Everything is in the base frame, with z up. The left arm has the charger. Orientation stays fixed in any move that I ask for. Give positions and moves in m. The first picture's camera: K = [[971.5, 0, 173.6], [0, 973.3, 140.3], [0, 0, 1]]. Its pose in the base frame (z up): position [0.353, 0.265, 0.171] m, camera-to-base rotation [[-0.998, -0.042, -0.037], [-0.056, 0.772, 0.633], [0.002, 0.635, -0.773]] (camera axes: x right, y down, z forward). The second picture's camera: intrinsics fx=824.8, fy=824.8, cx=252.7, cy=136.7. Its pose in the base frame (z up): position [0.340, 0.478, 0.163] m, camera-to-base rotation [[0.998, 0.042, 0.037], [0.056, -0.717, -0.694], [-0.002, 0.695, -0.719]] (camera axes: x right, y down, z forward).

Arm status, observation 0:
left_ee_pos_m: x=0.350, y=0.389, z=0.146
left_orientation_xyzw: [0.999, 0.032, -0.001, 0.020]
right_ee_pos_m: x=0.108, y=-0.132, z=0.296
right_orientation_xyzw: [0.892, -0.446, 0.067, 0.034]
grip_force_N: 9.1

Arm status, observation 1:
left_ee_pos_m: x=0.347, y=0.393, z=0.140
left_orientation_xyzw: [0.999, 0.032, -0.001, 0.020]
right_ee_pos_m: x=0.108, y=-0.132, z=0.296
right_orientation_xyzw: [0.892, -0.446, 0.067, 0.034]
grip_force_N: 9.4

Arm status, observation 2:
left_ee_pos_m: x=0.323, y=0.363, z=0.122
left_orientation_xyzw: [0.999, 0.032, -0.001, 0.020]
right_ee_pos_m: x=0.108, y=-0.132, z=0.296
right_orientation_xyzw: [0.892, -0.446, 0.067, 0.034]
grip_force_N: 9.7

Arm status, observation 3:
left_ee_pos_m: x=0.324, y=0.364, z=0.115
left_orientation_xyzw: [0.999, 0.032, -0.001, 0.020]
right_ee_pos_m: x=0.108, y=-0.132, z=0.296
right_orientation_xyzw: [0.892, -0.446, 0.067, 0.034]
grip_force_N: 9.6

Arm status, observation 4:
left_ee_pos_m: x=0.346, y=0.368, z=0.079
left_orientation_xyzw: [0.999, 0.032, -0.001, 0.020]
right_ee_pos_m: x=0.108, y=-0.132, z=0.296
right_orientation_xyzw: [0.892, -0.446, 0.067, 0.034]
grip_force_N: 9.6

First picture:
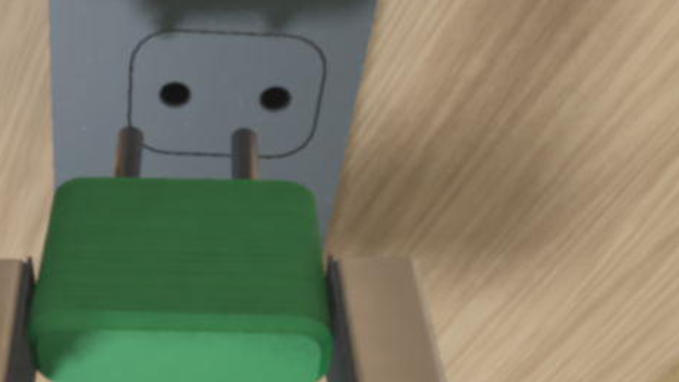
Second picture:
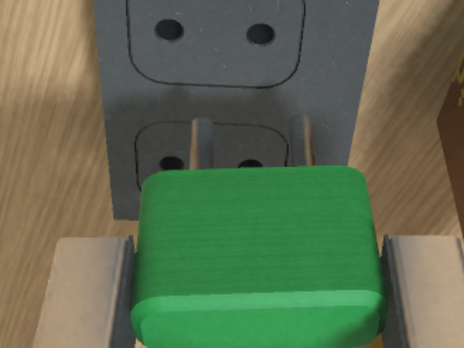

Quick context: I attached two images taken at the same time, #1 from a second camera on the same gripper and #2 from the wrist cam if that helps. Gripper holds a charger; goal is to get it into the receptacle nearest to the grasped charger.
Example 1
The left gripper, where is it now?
x=0.346, y=0.368, z=0.079
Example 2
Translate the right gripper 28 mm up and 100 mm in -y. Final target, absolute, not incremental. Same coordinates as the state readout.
x=0.108, y=-0.232, z=0.324
